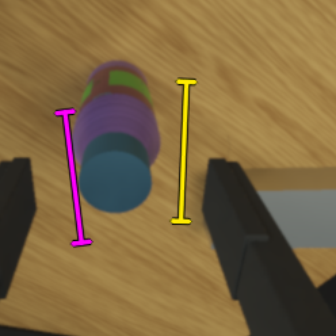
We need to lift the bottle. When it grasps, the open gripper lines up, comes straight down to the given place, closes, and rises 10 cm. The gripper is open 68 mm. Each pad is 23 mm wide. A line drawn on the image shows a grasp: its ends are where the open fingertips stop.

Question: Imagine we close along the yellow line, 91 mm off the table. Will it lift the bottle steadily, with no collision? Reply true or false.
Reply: false
